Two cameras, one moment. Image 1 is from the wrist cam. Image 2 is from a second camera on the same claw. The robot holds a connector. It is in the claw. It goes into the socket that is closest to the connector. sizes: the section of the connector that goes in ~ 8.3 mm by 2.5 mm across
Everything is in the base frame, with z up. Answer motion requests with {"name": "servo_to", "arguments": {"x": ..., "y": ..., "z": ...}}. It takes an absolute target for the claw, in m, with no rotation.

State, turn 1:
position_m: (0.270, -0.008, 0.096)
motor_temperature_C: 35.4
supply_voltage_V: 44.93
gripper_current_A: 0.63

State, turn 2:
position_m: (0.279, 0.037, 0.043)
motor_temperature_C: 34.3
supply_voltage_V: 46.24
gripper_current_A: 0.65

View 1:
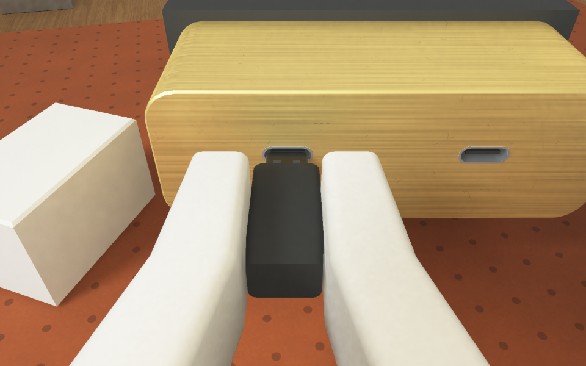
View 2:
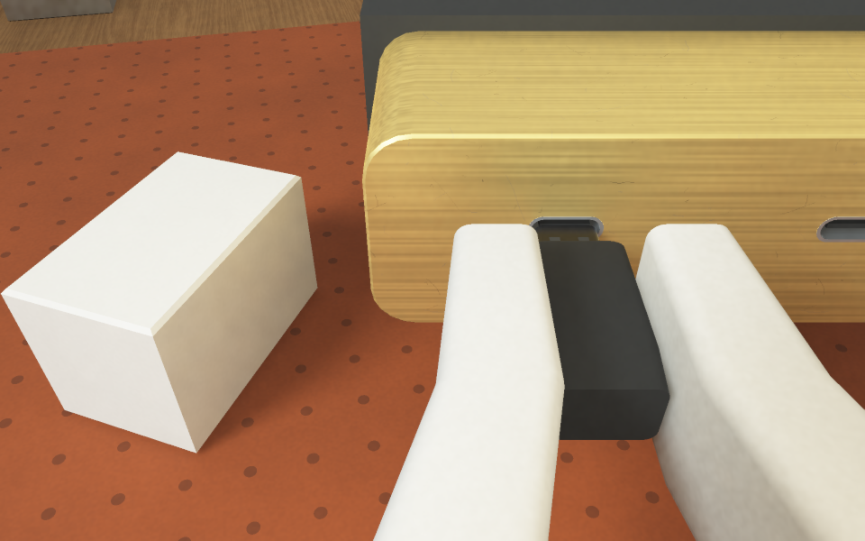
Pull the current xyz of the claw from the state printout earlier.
(0.279, 0.037, 0.043)
